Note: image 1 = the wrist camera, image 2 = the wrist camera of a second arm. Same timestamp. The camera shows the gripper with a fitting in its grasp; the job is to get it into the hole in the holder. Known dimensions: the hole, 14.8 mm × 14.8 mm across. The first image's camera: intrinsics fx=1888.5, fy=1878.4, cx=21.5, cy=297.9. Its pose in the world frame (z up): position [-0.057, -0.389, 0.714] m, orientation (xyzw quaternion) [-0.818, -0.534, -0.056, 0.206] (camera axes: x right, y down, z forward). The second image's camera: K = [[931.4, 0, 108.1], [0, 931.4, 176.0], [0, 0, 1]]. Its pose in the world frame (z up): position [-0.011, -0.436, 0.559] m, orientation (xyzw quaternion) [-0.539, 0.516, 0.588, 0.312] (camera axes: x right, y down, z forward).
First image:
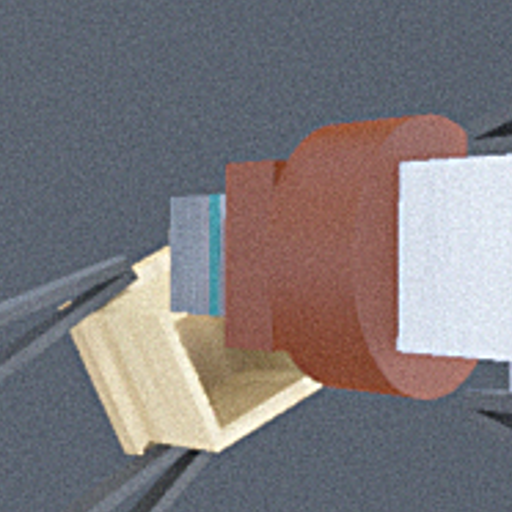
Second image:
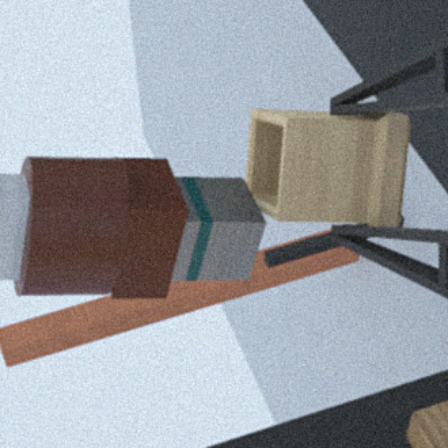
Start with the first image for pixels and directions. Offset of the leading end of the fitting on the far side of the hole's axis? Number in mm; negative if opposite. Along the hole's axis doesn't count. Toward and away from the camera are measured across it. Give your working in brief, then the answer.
The first image: tip at (218, 255), hole at (246, 348)
The second image: tip at (247, 228), hole at (264, 162)
Let g be the gap along the axis, d the offset away from the first image's camera, and s the offset downward in the first image
s ≈ -11.3 mm
In the first image it looks -4.1 mm out along the axis: 0.53 g + 0.85 d + 0.04 s = -4.1
In the second image it looks 2.8 mm out along the axis: 0.93 g + 0.29 d - 0.21 s = 2.8
Solving: g = 2.2 mm, d = -5.7 mm
Final answer: -5.7
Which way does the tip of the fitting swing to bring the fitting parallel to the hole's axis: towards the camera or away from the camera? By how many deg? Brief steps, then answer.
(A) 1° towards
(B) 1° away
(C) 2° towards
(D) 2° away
If it were straight, the fitting would be seen about 31° from end-on
It's seen about 29° from end-on
Its rear end leans 31 - 29 = 2° towards the camera, so its tip points away from the camera
Final answer: C
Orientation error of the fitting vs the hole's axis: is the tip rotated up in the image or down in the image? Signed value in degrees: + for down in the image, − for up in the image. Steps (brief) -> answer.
Tip at (218, 255)
50 mm back along its center line: (472, 257)
If it were straight, that would be at (488, 248)
The difference has a component of 9.1 px down in the image
At about 10.35 px/mm, that's 9.1 / 10.35 = 0.9 mm
Its rear end leans asin(0.9 / 50) = 1° that way, so its tip points up in the image
Final answer: -1
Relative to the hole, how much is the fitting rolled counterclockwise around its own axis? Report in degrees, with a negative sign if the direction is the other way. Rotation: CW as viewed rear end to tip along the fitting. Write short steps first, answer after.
Across its tip, its midline runs from (217, 309) to (218, 201)
Matched to the hole, that would run from (238, 303) to (196, 206)
So it's rolled about 27° clockwise
Final answer: -27
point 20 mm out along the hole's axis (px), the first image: (341, 354)
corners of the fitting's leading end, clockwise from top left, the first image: (170, 200), (265, 201), (264, 308), (169, 309)
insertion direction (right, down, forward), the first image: [-0.43, -0.01, 0.90]
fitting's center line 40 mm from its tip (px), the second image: (38, 227)
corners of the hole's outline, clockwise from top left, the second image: (253, 119), (282, 127), (275, 208), (247, 194)
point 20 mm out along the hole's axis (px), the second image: (160, 159)
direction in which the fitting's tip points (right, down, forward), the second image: [0.97, 0.02, 0.24]
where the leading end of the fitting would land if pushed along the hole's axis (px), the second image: (258, 228)
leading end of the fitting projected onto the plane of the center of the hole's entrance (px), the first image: (208, 255)
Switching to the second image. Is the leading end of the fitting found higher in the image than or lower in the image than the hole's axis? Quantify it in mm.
lower, 12.4 mm
